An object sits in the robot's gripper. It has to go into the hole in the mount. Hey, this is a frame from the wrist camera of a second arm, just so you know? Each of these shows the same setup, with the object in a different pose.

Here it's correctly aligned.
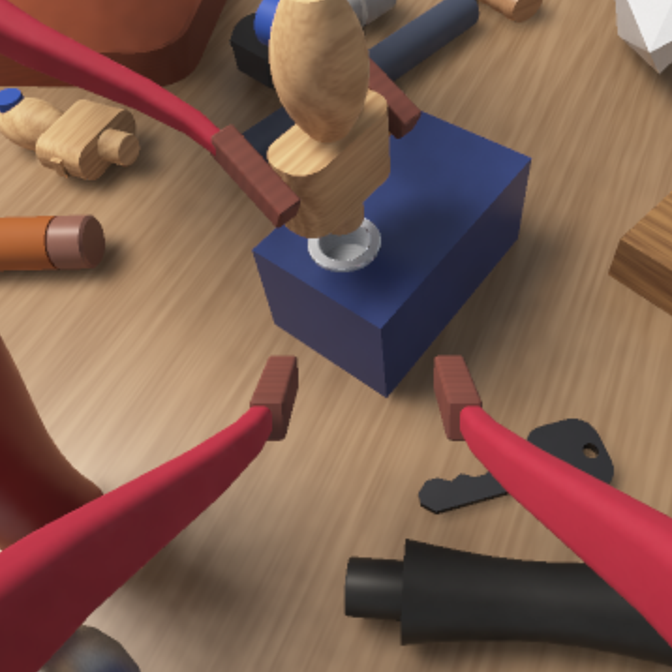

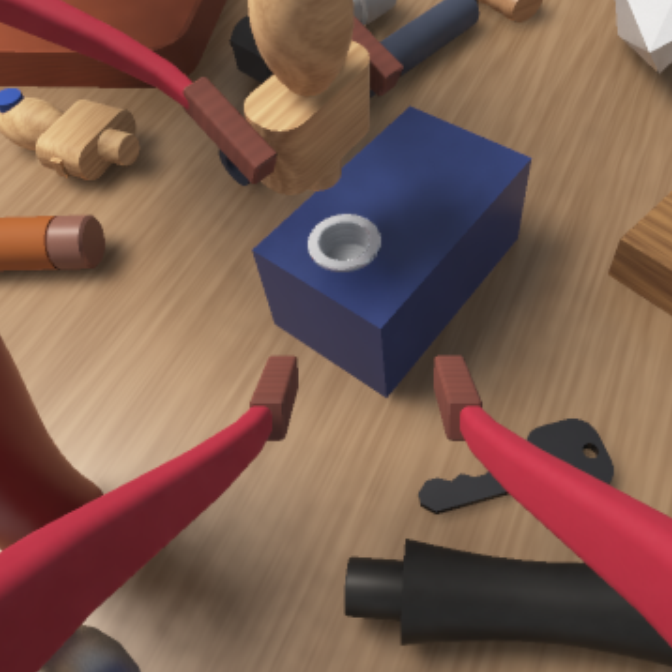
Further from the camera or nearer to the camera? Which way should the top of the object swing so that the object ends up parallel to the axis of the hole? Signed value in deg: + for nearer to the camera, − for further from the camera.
-5.4
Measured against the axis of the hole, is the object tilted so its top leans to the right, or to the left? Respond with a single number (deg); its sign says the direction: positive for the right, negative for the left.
2.5
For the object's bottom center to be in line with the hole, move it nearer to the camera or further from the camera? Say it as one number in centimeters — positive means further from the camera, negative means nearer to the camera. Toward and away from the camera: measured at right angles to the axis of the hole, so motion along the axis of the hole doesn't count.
-0.6
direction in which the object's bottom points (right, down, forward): [0.01, 0.55, 0.84]

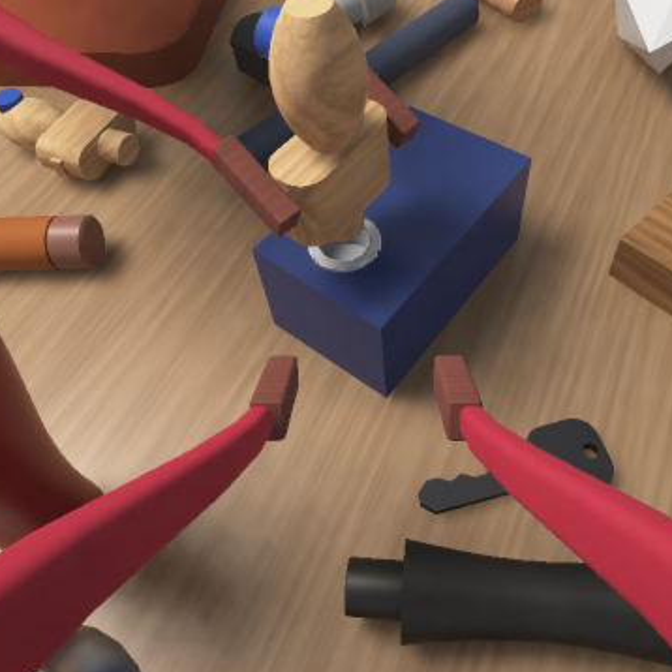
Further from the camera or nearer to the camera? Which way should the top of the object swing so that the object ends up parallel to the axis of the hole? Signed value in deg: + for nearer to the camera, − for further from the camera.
-0.4
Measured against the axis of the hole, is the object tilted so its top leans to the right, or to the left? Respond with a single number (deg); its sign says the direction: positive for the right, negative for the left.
-0.5
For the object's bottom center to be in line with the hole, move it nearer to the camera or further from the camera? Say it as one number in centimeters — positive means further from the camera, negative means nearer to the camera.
0.0
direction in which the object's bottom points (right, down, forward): [0.07, 0.61, 0.79]

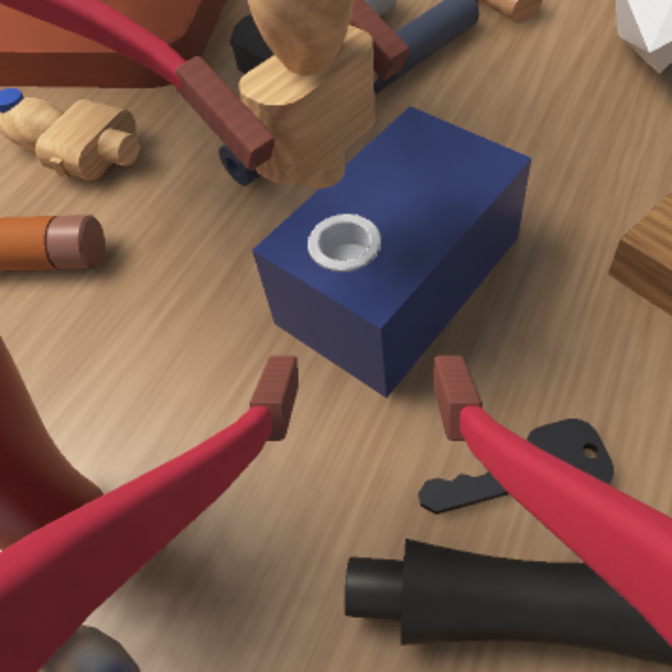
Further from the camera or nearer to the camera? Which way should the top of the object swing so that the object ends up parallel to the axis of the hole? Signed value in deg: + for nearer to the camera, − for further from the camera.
2.2
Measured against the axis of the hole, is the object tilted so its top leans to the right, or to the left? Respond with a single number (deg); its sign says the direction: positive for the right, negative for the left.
2.4
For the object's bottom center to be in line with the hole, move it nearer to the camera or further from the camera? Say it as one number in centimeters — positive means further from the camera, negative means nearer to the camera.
0.0
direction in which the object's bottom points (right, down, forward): [0.03, 0.65, 0.76]
